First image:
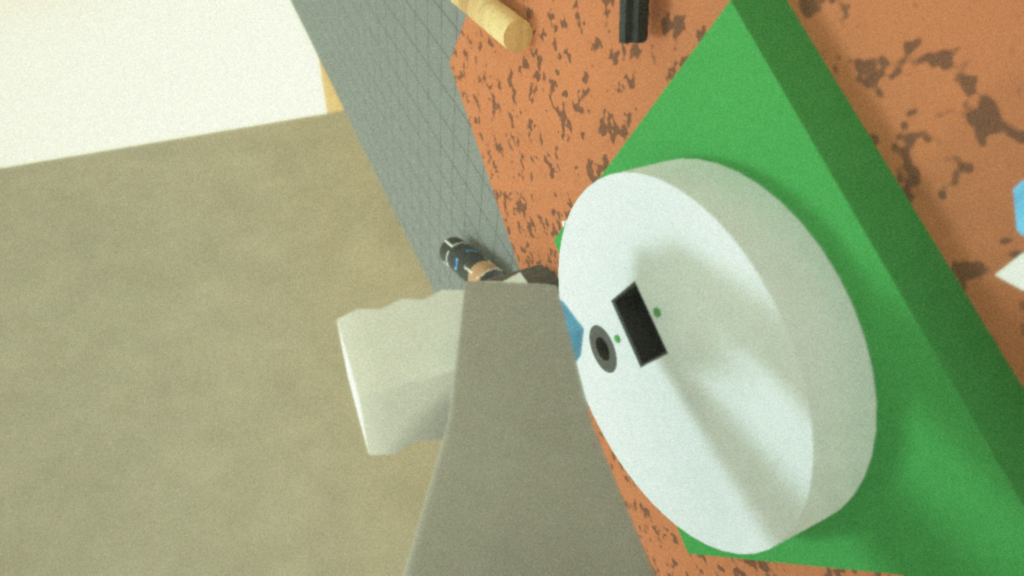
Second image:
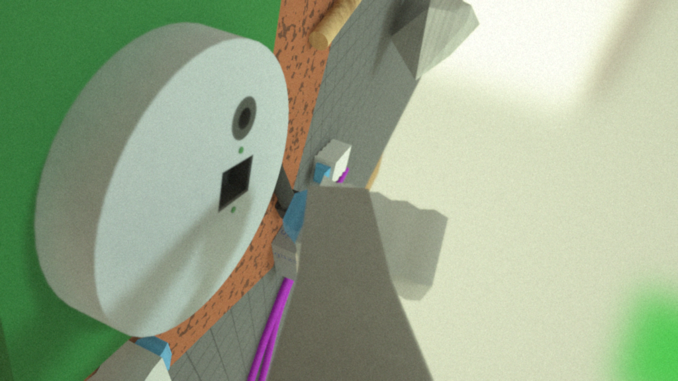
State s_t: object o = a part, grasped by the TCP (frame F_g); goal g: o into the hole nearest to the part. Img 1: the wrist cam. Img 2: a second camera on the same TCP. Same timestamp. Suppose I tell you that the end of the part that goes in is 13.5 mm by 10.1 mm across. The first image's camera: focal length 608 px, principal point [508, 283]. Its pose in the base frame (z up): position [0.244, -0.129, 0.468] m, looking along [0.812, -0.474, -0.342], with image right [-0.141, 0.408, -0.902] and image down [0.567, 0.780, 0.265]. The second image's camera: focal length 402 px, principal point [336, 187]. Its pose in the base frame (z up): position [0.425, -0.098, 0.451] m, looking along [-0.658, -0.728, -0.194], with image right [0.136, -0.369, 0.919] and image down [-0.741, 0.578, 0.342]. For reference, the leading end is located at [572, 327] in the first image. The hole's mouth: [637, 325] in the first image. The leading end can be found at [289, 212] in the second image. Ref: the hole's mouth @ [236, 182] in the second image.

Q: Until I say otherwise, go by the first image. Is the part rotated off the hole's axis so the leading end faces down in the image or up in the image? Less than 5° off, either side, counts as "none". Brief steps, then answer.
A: Leading end at [572, 327]
30 mm back along its center line: [420, 367]
If it were straight, that would be at [424, 377]
The difference has a component of 10.4 px up in the image
At about 5.68 px/mm, that's 10.4 / 5.68 = 1.8 mm
Its rear end leans asin(1.8 / 30) = 3° that way, so its leading end points down in the image
=> none

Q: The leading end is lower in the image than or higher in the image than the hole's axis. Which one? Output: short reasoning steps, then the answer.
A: Leading end at [572, 327], hole at [637, 325]
Gap along the axis ≈ 16.1 mm
Pushed straight in, it lands at [641, 304]
Its miss has a component of 18.8 px up in the image
Scale that way ≈ 4.92 px/mm
Offset = 18.8 / 4.92 = 3.8 mm
=> higher

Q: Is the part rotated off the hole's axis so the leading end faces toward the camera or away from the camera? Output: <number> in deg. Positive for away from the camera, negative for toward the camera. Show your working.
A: If it were straight, the part would be seen about 66° from end-on
It's seen about 67° from end-on
Its rear end leans 67 - 66 = 1° away from the camera, so its leading end points toward the camera
=> -1

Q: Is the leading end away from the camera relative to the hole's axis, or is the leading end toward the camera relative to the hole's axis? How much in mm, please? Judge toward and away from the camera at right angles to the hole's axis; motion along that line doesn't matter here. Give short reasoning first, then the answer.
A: The first image: leading end at [572, 327], hole at [637, 325]
The second image: leading end at [289, 212], hole at [236, 182]
Let g be the gap along the axis, d the offset away from the first image's camera, and s the offset downward in the first image
s ≈ -3.8 mm
In the first image it looks 11.8 mm out along the axis: 0.86 g + 0.5 d + 0.01 s = 11.8
In the second image it looks 2.3 mm across the axis (down is positive): -0.92 d + 0.4 s = 2.3
Solving: g = 16.2 mm, d = -4.2 mm
=> toward, 4.2 mm

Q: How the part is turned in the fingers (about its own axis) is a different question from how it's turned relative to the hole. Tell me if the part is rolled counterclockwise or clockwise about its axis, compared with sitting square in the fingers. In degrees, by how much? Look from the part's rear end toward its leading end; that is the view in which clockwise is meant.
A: counterclockwise, 13°

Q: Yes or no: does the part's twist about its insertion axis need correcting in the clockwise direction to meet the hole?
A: Yes
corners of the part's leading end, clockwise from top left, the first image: [562, 300], [584, 328], [581, 355], [560, 326]
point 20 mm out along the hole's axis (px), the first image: [553, 354]
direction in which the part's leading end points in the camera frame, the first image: [0.93, -0.21, 0.31]
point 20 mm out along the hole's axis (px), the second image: [300, 207]
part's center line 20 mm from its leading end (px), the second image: [356, 234]
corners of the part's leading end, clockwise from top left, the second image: [295, 193], [296, 204], [284, 230], [282, 220]
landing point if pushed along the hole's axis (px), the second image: [240, 192]
